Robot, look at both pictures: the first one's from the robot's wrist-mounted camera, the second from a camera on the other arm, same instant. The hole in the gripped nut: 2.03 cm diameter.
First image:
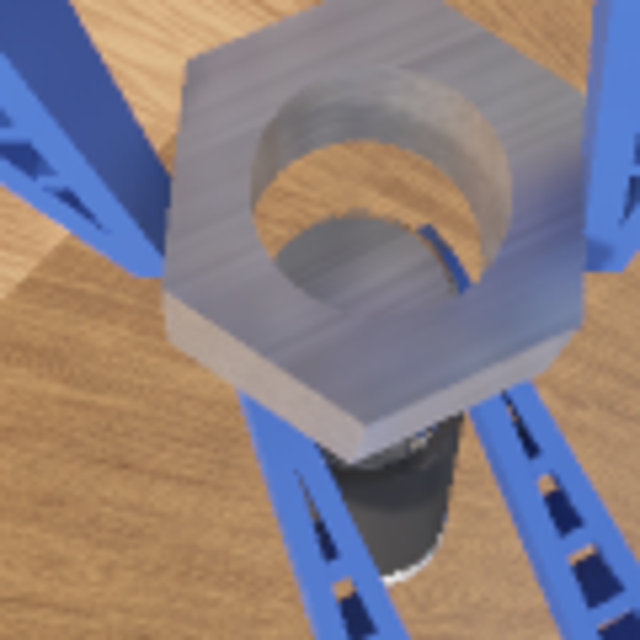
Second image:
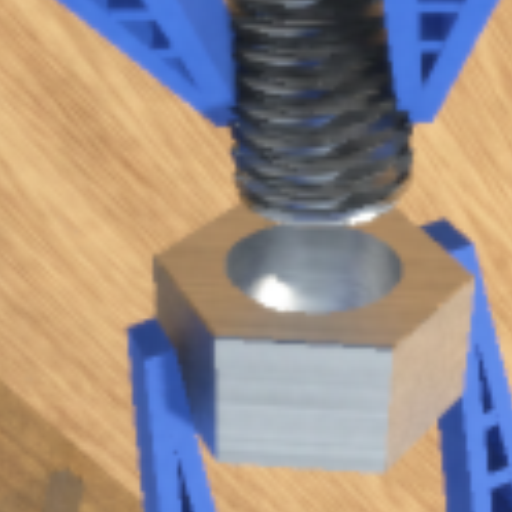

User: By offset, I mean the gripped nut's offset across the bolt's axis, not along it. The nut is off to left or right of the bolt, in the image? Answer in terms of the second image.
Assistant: Left
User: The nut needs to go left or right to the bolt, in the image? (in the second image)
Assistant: Right
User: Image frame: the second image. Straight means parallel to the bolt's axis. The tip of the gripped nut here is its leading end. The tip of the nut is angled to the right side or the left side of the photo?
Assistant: It is angled to the right side.
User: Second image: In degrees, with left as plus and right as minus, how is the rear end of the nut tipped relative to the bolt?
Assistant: +5.2°
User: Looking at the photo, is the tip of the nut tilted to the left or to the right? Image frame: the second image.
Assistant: To the right.
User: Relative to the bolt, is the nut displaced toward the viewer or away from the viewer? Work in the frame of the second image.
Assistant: Away from the viewer
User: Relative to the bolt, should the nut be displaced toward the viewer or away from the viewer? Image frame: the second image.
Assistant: Toward the viewer
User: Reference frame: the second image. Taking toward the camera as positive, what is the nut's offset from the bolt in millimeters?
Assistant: -2 mm
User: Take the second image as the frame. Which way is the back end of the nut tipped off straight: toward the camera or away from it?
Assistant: The back end is tipped toward the camera.
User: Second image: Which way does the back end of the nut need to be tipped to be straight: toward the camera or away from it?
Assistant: The back end needs to be tipped away from the camera.
